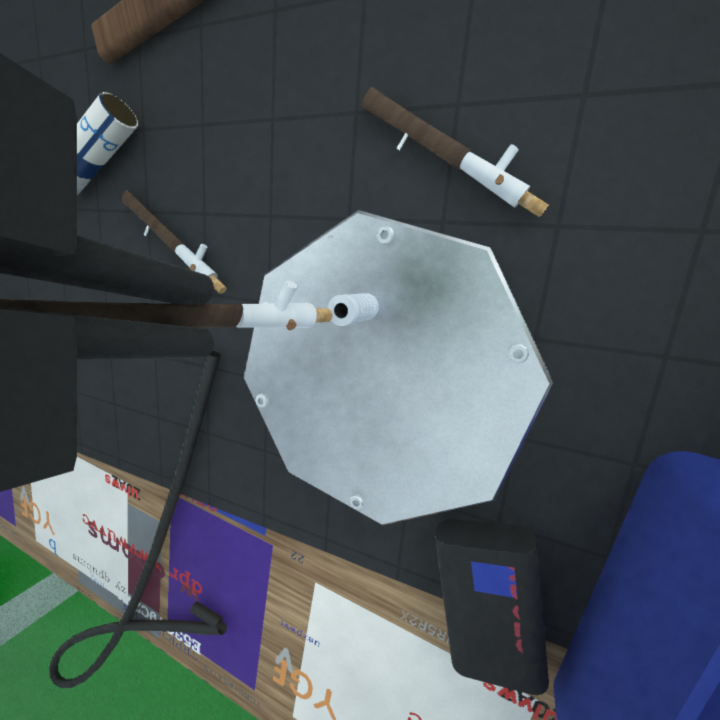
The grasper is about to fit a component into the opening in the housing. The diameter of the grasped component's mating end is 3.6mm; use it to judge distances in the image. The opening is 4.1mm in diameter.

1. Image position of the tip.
(327, 315)

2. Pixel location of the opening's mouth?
(341, 310)

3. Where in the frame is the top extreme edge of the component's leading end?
(327, 308)

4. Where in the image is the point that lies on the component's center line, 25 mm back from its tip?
(244, 315)

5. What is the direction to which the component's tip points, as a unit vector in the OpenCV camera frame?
[0.61, -0.09, 0.78]

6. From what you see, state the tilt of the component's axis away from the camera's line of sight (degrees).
44 degrees

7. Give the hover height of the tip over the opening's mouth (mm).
0.6 mm

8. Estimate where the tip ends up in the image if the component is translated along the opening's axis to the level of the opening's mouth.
(328, 315)

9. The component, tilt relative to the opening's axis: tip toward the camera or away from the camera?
toward

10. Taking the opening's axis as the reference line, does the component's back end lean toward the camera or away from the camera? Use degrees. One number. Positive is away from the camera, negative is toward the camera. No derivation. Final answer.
15

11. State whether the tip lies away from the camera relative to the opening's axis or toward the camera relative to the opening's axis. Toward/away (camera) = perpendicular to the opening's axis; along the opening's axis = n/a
away

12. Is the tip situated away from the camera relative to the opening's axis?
yes

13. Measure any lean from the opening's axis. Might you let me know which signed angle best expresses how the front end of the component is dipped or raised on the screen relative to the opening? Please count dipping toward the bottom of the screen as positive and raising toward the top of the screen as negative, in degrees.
+6°

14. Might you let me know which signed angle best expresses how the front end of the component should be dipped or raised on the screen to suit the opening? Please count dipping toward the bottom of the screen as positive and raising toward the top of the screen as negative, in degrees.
-6°
